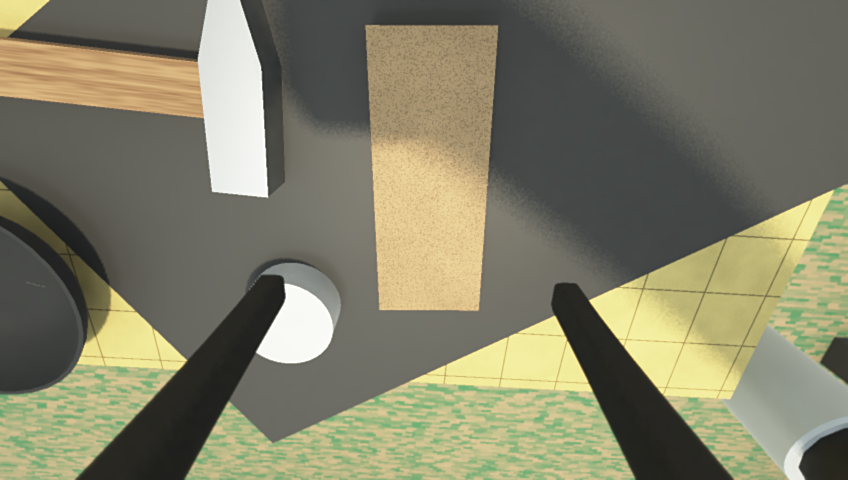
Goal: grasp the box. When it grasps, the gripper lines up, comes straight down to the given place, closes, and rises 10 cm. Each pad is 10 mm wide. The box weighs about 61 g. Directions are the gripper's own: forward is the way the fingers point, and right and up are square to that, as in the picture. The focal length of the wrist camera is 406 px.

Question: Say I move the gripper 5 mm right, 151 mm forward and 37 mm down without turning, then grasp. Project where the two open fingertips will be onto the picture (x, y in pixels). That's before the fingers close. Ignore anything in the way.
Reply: (371, 217) and (485, 221)

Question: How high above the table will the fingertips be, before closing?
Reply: 7 mm

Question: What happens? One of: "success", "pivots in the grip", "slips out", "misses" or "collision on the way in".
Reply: success

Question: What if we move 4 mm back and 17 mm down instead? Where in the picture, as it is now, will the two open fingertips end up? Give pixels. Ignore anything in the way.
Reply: (287, 345) and (546, 352)
